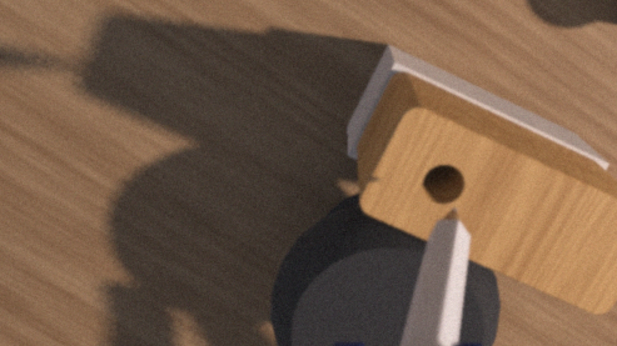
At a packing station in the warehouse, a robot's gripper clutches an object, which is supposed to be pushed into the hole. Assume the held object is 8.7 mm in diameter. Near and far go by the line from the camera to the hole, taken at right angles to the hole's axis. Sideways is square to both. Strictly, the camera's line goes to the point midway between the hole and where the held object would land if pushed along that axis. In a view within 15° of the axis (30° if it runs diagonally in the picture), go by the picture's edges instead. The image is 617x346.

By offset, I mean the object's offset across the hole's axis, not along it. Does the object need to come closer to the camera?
Yes.
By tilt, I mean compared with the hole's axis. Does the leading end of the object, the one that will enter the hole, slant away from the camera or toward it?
away
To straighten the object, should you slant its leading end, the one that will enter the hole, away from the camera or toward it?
toward
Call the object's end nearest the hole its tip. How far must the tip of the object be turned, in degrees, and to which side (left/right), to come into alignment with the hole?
11.9 degrees, left
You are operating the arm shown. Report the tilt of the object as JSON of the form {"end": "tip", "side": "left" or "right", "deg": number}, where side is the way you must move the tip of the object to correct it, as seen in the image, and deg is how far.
{"end": "tip", "side": "left", "deg": 11.9}
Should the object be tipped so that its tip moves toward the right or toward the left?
Its tip should move toward the left.
